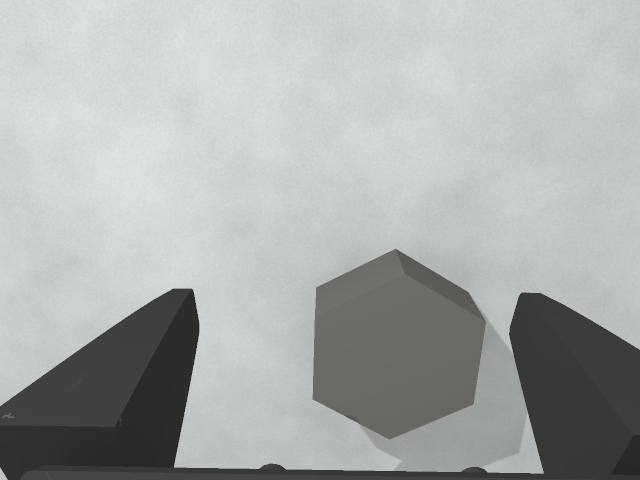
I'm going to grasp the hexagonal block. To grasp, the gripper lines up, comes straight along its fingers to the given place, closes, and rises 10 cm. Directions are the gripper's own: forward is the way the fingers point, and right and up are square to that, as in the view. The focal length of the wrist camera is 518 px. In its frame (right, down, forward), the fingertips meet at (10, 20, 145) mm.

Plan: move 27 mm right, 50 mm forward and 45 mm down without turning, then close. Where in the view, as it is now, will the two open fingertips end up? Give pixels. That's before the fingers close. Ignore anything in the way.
(301, 309) and (519, 312)

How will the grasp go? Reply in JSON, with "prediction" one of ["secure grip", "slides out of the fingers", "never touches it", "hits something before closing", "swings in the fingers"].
{"prediction": "secure grip"}

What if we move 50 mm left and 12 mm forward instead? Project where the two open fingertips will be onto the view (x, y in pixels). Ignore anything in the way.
(38, 278) and (333, 282)
